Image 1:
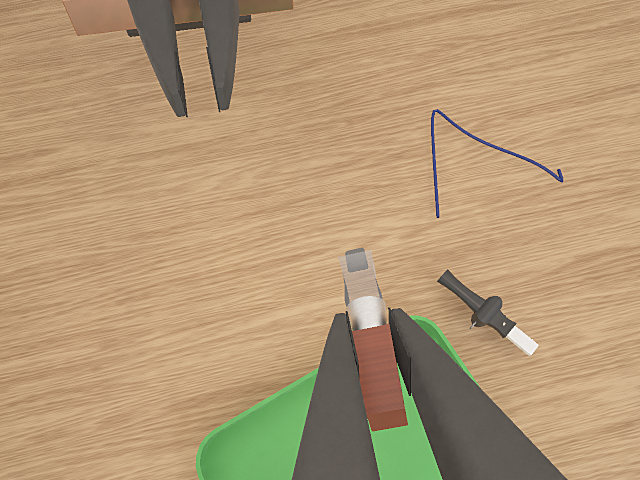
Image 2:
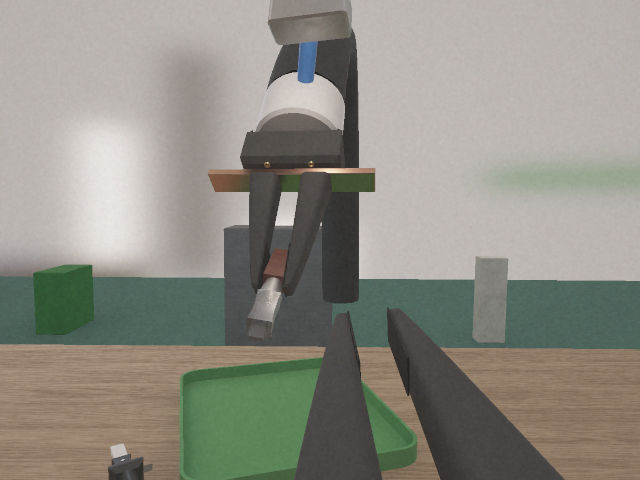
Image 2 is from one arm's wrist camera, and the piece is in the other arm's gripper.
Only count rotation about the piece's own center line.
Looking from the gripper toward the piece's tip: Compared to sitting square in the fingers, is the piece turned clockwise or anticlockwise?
Anticlockwise

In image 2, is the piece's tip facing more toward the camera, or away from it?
Toward
